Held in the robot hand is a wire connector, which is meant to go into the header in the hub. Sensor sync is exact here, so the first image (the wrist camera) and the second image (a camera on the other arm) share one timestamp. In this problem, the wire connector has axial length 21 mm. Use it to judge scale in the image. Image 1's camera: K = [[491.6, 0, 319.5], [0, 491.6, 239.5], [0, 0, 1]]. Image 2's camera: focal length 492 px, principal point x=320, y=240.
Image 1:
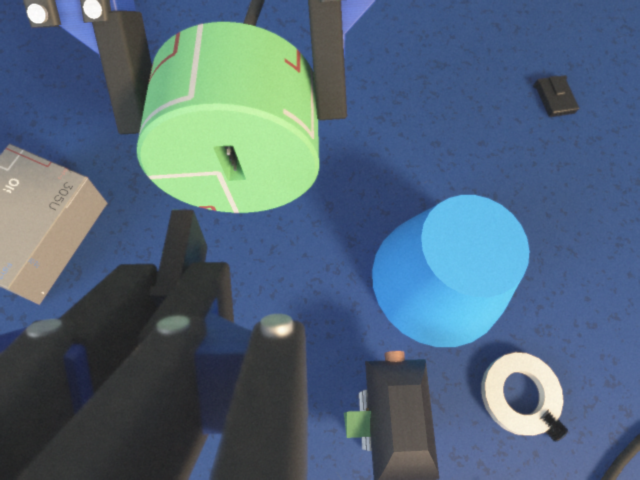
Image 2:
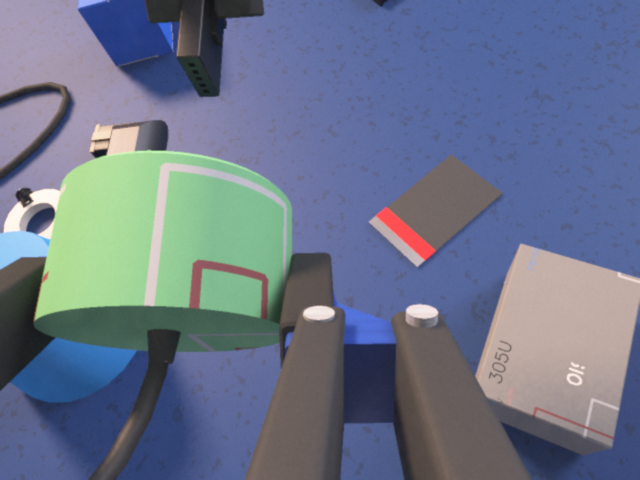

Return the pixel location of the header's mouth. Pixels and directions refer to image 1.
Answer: x=230, y=164
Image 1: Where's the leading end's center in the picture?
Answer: x=190, y=228
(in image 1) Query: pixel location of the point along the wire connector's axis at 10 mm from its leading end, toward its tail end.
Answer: x=183, y=266
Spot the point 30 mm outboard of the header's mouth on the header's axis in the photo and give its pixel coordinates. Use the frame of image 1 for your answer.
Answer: x=222, y=264
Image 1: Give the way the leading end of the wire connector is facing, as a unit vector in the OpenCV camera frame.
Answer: [0.01, -0.84, 0.55]
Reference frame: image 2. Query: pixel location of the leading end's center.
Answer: x=199, y=78
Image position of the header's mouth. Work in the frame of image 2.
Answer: x=177, y=201
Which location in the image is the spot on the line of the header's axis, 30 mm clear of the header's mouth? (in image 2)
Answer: x=189, y=90
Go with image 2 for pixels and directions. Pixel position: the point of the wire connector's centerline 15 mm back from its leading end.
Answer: x=203, y=20
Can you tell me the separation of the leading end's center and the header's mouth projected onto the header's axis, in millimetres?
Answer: 25.1
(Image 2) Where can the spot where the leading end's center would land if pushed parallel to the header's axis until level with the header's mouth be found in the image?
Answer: x=189, y=179
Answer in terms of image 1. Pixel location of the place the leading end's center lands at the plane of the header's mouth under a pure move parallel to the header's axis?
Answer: x=200, y=142
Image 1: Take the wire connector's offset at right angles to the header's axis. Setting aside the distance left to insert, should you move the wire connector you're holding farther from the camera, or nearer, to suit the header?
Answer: Farther
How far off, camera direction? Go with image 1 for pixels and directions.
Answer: 7.8 mm too close to the camera.
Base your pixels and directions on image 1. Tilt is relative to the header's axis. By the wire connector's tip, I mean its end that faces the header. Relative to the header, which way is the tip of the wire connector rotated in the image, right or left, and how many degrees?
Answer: Right, 3 degrees
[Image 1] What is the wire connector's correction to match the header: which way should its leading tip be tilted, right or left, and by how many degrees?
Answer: Left, 3 degrees
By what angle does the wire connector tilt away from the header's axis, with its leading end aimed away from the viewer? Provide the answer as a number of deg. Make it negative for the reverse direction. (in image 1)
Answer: 5
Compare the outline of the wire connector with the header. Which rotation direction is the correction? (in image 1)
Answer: Counterclockwise
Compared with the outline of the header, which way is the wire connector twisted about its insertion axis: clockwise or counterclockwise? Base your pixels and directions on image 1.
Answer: It's twisted clockwise.
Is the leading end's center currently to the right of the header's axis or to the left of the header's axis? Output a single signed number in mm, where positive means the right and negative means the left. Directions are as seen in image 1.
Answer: -8.1
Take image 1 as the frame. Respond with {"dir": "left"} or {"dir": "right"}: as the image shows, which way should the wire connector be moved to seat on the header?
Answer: {"dir": "right"}
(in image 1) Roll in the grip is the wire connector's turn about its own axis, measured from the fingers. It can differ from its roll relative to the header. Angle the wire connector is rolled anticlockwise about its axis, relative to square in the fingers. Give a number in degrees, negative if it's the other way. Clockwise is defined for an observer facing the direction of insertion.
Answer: 0
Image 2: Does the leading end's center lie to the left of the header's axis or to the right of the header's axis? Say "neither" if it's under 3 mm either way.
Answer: neither
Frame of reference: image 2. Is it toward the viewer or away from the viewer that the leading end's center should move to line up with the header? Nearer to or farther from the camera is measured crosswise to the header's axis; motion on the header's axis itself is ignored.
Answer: away
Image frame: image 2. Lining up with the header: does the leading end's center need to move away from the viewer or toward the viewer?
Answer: away
